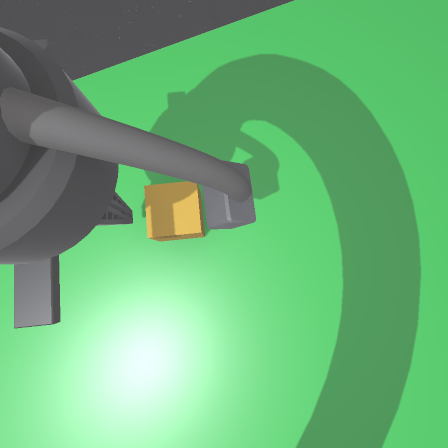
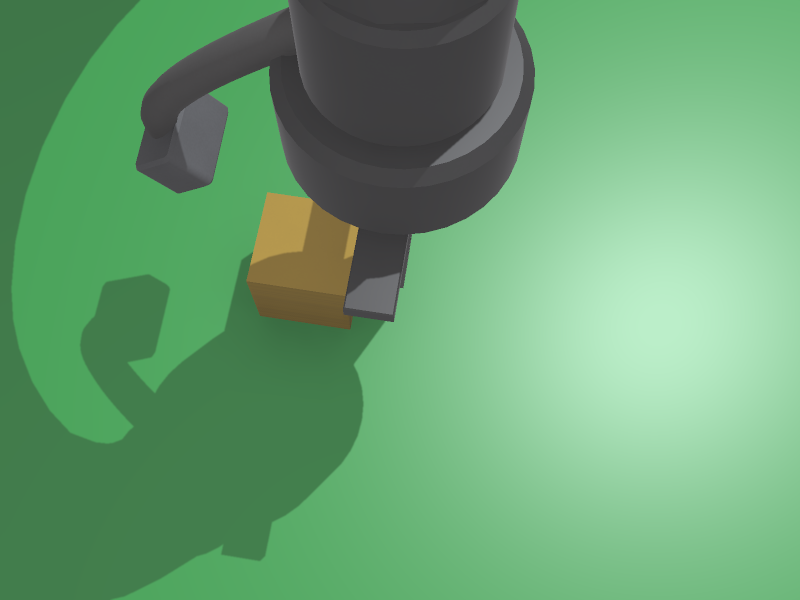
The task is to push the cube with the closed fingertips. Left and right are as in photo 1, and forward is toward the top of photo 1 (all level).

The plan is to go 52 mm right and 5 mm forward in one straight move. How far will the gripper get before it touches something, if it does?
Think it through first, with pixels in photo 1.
Path of the gripper's tip: (129, 217) to (186, 211)
Height above the table: 24 mm to 24 mm
After 18 mm, a finger hits the cube at (146, 209).
Answer: About 18 mm
